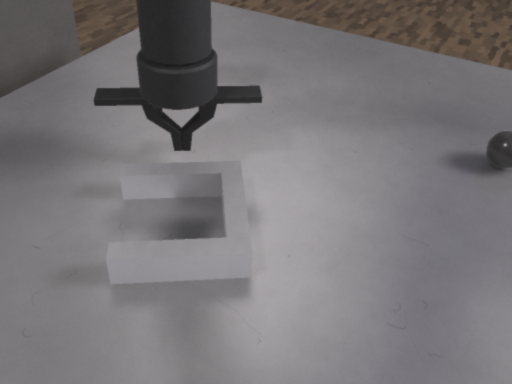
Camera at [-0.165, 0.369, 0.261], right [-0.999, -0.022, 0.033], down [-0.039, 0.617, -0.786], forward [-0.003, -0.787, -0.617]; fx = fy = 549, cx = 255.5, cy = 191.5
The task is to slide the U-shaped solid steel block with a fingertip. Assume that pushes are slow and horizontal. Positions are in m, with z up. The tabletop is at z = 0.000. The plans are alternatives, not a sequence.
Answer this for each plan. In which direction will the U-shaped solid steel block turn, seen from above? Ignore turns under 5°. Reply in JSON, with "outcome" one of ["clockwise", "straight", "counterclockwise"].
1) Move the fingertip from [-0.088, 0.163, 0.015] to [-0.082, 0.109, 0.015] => {"outcome": "clockwise"}
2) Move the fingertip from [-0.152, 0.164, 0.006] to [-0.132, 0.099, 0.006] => {"outcome": "straight"}
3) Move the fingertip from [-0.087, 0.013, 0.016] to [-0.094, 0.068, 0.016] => {"outcome": "counterclockwise"}
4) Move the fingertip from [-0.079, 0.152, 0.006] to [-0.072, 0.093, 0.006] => {"outcome": "clockwise"}
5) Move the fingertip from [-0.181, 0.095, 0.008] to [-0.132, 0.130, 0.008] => {"outcome": "clockwise"}
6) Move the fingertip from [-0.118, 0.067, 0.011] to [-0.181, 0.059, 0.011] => {"outcome": "clockwise"}
